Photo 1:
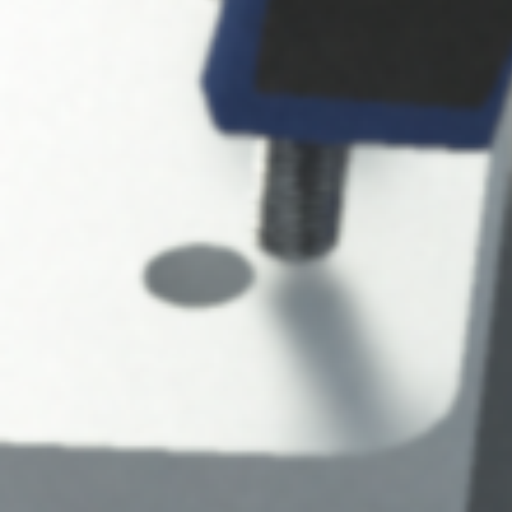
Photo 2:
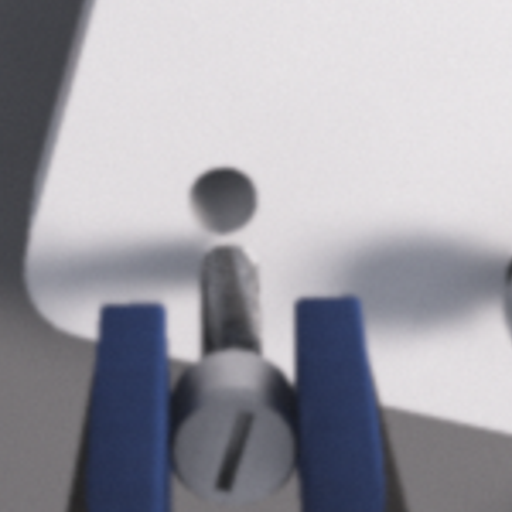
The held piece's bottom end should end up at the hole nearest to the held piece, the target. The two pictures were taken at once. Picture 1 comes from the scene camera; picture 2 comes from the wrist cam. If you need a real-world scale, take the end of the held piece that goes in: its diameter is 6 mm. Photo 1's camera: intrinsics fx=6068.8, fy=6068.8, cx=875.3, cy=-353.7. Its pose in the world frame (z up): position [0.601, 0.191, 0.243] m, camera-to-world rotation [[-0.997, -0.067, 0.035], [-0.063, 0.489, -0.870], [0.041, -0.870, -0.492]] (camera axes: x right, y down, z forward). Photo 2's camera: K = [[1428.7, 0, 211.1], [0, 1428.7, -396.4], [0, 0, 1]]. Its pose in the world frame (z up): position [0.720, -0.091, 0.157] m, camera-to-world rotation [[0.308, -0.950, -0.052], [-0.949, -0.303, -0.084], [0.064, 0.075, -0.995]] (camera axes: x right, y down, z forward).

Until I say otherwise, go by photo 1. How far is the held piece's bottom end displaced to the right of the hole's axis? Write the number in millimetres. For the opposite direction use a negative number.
+6
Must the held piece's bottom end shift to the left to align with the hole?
yes
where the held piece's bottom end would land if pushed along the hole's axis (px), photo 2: x=227, y=259
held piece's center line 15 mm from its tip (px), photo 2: x=231, y=370
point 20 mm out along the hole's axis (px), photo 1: x=194, y=11
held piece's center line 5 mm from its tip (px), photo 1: x=302, y=176
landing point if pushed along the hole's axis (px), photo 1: x=295, y=260
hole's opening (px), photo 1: x=198, y=275
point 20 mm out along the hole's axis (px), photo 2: x=239, y=311
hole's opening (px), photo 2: x=222, y=200
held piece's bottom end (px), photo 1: x=295, y=238
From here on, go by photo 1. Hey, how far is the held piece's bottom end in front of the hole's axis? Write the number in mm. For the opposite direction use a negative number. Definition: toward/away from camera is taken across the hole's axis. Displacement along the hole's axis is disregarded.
-1
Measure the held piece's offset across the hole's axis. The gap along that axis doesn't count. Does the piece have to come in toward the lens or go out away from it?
in
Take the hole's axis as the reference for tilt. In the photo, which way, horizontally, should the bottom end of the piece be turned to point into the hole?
Right
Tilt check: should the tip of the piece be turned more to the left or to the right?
right
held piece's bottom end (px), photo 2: x=228, y=268
